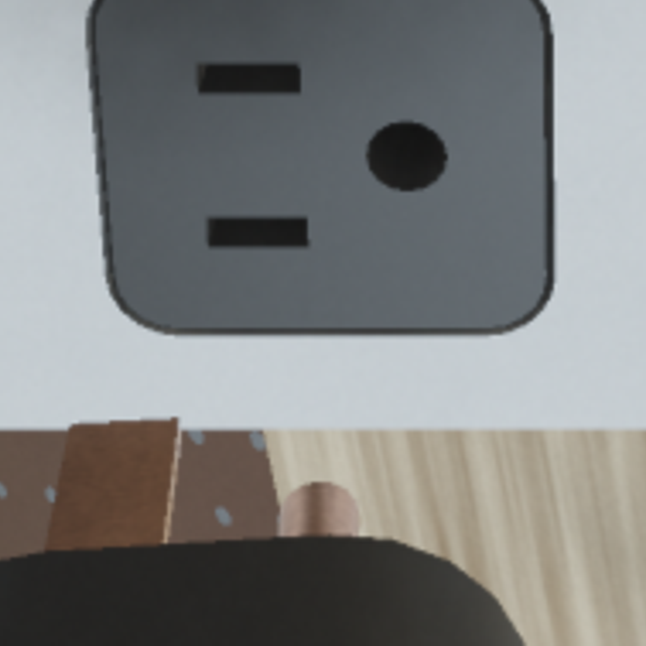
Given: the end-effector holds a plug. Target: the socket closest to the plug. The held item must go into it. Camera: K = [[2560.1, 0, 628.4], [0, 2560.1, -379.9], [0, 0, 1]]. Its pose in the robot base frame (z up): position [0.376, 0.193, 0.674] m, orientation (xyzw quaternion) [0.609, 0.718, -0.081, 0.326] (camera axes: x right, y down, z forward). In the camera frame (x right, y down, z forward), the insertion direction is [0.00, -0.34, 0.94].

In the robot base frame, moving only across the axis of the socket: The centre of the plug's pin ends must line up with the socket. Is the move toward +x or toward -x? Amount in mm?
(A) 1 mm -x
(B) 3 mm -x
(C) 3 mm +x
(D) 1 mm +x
B

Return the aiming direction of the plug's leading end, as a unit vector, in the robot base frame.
[0.12, -0.64, -0.76]

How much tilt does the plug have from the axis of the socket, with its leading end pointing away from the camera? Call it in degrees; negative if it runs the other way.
+6

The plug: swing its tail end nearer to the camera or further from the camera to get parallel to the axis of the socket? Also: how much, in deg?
6 deg further

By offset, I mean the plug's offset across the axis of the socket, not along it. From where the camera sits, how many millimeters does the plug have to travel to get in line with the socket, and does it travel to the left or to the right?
2 mm, to the right

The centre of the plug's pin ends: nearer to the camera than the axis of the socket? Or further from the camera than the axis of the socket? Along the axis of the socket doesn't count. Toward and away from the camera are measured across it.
further

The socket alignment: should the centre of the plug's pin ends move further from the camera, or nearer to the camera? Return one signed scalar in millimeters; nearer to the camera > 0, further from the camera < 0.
+4

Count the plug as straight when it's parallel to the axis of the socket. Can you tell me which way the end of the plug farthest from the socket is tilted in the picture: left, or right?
Right

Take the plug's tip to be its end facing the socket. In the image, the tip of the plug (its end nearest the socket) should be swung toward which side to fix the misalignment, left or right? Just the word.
right

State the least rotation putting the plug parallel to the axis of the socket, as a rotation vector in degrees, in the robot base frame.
[5, 4, -3]

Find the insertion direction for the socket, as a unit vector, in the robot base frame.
[0.03, -0.57, -0.82]

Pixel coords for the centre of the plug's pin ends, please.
x=219, y=517

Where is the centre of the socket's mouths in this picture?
x=324, y=156

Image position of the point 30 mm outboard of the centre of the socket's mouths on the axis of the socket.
x=269, y=423

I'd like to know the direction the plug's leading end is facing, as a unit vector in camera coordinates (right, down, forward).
[-0.09, -0.26, 0.96]

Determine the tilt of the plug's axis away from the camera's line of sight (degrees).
34

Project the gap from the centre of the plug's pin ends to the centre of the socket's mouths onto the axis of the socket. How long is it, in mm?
35 mm

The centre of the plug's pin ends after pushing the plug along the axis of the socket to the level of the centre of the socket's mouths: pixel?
x=292, y=194

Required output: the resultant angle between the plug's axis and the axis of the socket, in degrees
7
